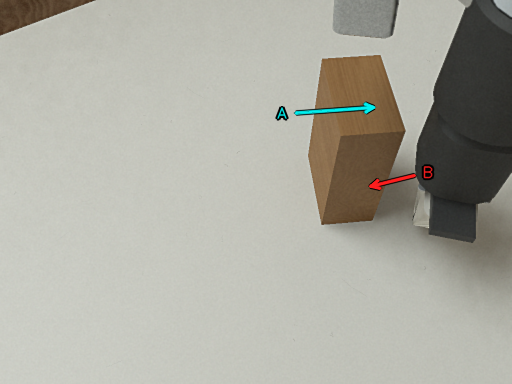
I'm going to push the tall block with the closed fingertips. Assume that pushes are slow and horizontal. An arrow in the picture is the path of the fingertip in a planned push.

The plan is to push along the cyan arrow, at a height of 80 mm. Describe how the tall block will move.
It starts to tip over.
